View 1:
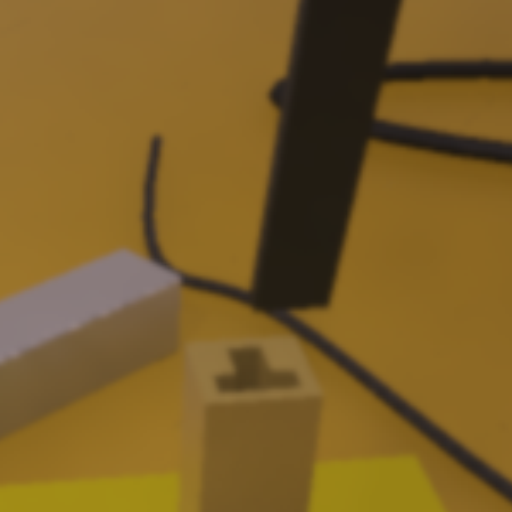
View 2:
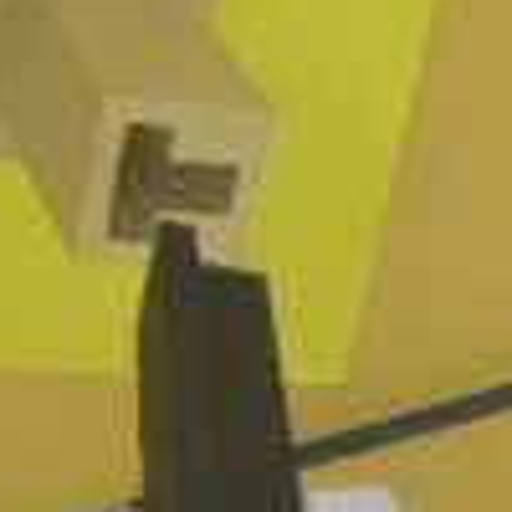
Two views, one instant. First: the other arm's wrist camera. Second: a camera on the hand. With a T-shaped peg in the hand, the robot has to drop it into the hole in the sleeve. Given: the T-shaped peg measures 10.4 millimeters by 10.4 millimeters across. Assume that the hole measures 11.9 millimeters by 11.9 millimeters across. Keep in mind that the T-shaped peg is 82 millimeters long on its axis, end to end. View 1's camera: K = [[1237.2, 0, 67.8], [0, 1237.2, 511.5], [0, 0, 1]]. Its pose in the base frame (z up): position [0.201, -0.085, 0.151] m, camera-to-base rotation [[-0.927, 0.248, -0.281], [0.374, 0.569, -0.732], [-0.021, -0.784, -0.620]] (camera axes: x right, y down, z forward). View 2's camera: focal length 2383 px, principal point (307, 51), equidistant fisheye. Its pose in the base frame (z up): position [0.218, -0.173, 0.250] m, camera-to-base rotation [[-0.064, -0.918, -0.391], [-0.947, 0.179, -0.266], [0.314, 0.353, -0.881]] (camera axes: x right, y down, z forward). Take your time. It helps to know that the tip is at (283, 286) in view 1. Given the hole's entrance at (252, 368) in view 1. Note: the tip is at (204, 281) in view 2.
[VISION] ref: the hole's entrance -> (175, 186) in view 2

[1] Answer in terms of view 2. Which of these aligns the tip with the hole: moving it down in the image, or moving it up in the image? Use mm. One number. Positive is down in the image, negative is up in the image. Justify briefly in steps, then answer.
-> Tip at (204, 281), hole at (175, 186)
Gap along the axis ≈ 13.1 mm
Pushed straight in, it lands at (165, 219)
Its miss has a component of 31.4 px down in the image
Scale that way ≈ 9.72 px/mm
Offset = 31.4 / 9.72 = 3.2 mm
Final answer: -3.2
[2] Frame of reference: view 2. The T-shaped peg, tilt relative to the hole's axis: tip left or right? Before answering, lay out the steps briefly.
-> Tip at (204, 281)
30 mm back along its center line: (220, 443)
If it were straight, that would be at (312, 449)
The difference has a component of 89.3 px left
At about 12.53 px/mm, that's 89.3 / 12.53 = 7.1 mm
Its back end leans asin(7.1 / 30) = 14° that way, so its tip points right
Final answer: Right
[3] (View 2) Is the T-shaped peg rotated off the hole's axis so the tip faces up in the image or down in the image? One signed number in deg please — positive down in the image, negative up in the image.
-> 3
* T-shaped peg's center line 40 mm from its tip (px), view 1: (336, 15)
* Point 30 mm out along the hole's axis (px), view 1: (268, 169)
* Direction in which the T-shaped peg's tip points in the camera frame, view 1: [-0.01, 0.61, 0.79]
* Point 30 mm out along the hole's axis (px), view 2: (273, 334)
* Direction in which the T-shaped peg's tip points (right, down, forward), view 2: [-0.08, -0.33, 0.94]
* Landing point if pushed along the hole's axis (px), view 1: (275, 367)
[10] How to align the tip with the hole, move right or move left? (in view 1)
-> Left
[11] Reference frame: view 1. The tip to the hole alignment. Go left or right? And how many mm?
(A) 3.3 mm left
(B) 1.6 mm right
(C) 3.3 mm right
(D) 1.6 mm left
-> A
